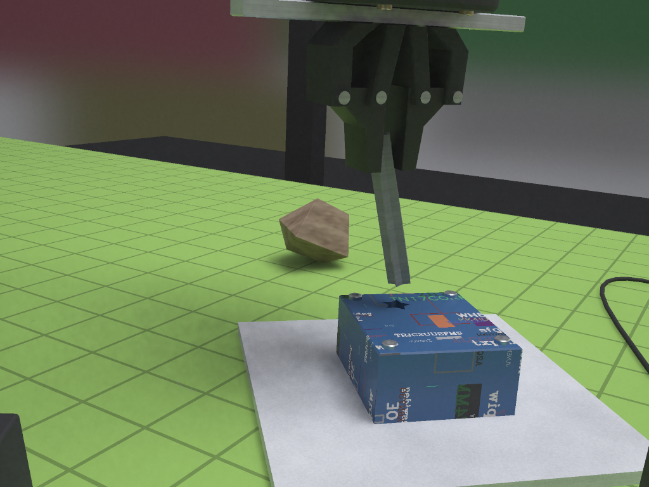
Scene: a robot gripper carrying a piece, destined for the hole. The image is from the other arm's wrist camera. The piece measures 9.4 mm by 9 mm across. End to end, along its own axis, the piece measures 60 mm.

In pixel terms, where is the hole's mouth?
(396, 304)
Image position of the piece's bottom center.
(400, 282)
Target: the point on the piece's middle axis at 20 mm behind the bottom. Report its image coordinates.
(393, 234)
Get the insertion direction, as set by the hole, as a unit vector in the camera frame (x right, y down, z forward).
[-0.04, 0.97, 0.26]
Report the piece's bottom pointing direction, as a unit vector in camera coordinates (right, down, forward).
[0.17, 0.94, 0.31]
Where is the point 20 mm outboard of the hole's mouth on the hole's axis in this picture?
(399, 257)
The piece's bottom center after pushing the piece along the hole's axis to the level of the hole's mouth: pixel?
(398, 307)
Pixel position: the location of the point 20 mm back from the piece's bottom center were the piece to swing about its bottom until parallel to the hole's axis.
(404, 233)
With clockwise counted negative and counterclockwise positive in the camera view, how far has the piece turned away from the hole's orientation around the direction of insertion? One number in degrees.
+19°
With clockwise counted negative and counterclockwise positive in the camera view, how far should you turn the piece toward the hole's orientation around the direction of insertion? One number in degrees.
-19°
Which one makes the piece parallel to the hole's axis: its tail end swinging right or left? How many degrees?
12° right
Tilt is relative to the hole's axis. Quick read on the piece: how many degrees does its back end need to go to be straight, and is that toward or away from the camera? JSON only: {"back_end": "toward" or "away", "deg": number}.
{"back_end": "away", "deg": 5}
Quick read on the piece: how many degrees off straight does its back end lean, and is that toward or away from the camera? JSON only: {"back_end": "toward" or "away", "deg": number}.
{"back_end": "toward", "deg": 5}
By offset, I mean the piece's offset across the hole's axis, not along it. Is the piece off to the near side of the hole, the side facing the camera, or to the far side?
near
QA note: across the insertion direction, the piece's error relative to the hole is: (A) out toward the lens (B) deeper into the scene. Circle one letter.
A
